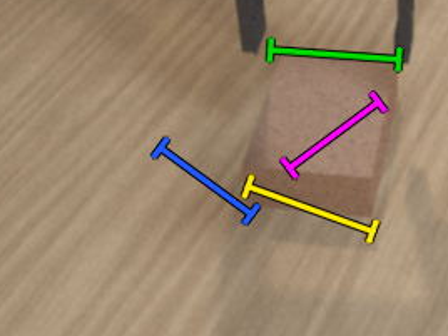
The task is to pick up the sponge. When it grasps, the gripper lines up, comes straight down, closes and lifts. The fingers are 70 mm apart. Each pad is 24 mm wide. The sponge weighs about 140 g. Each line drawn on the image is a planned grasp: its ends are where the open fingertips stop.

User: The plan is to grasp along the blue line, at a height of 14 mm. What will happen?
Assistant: A finger catches its edge, and pushes it aside.
